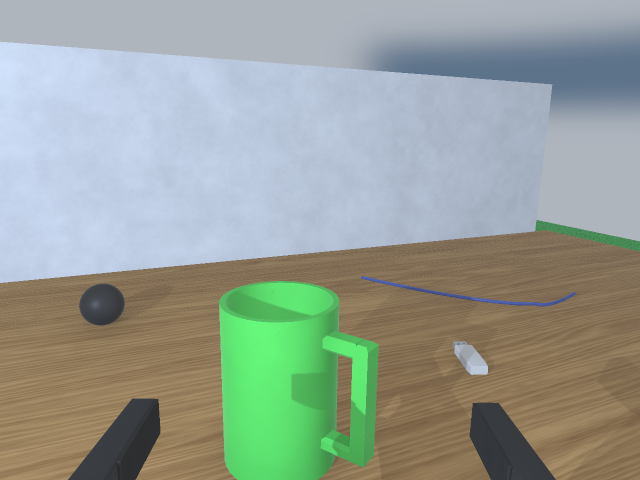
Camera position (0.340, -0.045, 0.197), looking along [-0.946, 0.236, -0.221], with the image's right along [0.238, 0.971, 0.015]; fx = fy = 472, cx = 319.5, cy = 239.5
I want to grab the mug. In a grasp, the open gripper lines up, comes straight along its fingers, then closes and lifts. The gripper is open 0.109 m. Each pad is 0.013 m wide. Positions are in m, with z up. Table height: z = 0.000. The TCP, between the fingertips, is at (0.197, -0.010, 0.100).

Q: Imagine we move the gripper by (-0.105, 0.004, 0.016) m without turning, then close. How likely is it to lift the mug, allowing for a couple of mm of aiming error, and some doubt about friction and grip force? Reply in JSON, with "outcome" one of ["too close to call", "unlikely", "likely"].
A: {"outcome": "unlikely"}

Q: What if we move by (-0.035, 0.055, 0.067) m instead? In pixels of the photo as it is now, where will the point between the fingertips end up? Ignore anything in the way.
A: (427, 207)

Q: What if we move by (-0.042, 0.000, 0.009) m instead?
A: (293, 344)
